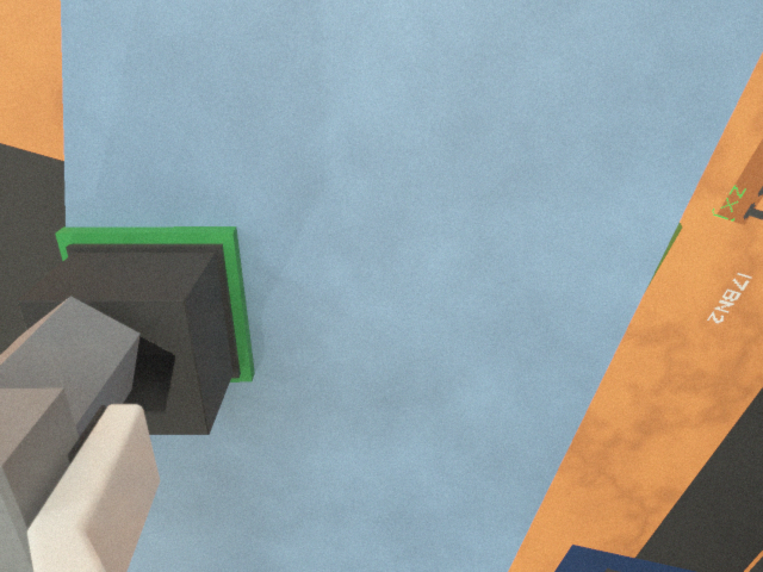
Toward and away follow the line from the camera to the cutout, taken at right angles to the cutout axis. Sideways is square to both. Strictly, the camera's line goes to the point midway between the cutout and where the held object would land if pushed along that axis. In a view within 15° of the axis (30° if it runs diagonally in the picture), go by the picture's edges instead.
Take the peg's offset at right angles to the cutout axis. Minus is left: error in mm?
-10.8 mm
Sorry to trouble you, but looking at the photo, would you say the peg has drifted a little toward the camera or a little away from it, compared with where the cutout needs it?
toward
